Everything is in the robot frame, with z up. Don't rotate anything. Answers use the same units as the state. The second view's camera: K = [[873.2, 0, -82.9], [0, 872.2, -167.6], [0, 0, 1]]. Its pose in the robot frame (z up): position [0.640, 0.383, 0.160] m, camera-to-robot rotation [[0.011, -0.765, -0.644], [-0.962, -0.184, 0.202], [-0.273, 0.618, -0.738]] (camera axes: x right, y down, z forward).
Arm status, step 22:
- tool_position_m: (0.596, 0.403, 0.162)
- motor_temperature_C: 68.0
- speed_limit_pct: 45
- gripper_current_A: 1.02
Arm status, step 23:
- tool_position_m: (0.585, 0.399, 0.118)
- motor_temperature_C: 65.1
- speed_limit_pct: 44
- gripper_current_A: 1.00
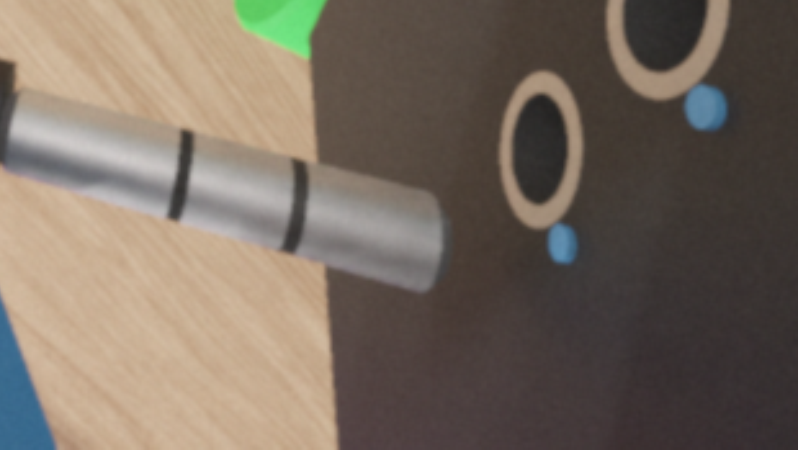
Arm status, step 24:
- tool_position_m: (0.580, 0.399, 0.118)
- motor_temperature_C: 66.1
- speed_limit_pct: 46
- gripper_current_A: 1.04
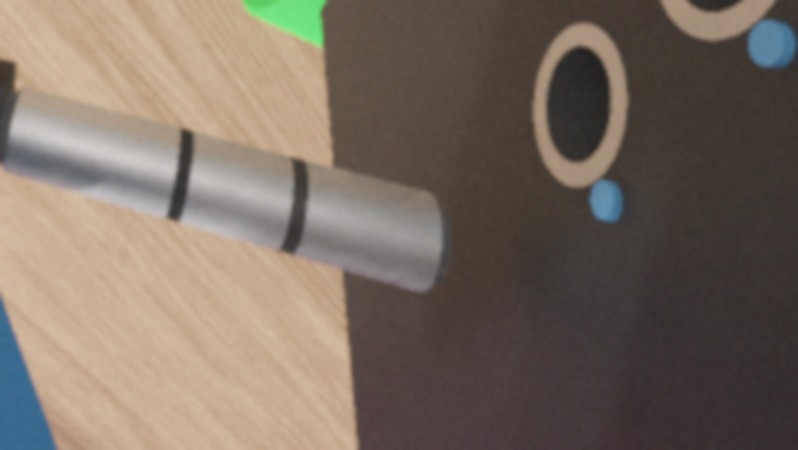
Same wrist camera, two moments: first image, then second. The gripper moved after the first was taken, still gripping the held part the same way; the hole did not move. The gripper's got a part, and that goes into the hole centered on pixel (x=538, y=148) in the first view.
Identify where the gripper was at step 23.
(0.585, 0.399, 0.118)
